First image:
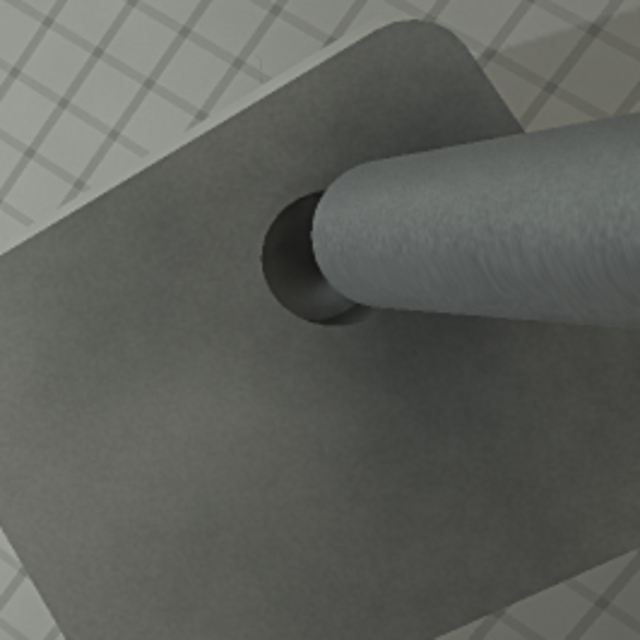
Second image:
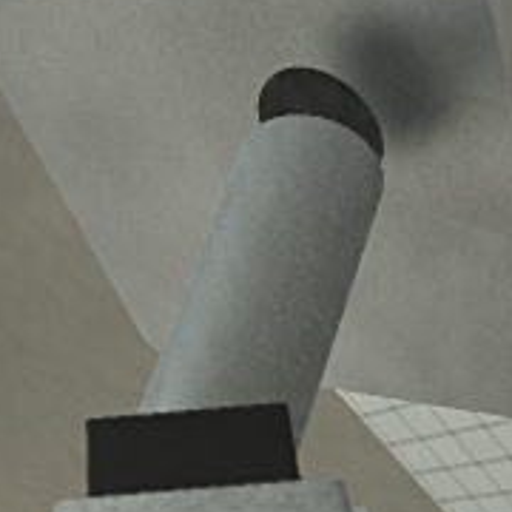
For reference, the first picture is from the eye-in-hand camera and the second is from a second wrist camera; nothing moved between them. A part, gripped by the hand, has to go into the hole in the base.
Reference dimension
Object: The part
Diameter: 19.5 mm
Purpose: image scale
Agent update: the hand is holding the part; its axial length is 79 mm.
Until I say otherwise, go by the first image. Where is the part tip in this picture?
[384, 234]
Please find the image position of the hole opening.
[335, 257]
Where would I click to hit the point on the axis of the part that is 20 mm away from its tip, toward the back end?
[488, 228]
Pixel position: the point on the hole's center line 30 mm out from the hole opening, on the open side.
[398, 254]
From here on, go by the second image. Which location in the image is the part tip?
[310, 174]
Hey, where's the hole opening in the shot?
[319, 131]
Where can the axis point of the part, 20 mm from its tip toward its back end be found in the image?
[266, 295]
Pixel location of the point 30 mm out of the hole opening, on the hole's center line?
[197, 281]
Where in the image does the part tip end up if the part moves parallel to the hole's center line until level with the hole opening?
[347, 127]
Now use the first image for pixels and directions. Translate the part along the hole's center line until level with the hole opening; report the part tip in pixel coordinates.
[365, 236]
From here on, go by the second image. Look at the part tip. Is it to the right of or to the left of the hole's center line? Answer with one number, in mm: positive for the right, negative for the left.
2.6
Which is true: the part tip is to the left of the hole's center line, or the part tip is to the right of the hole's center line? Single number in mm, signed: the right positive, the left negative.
2.6
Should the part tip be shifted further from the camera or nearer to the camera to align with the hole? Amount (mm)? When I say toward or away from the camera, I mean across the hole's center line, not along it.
4.2 mm further
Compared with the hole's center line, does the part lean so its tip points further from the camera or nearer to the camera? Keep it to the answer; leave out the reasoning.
further
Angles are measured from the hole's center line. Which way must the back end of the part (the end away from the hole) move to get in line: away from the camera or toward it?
Away from the camera
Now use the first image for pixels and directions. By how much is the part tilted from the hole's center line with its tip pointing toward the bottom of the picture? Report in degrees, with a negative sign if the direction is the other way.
-0.5
